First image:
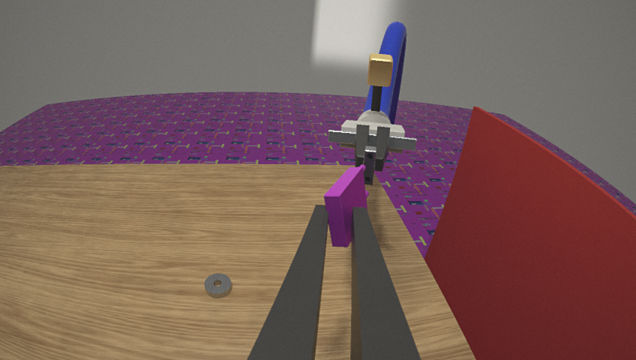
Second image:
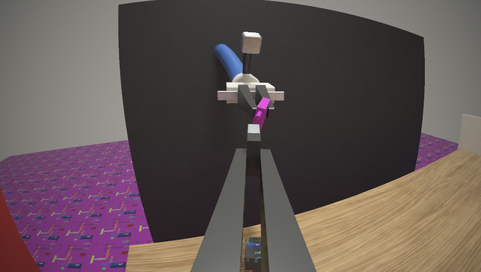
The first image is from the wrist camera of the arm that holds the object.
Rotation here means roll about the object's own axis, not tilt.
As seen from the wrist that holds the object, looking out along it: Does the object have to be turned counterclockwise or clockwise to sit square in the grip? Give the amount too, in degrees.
12° clockwise
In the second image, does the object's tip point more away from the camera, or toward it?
toward
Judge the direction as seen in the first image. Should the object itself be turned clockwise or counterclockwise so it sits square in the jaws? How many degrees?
12° clockwise
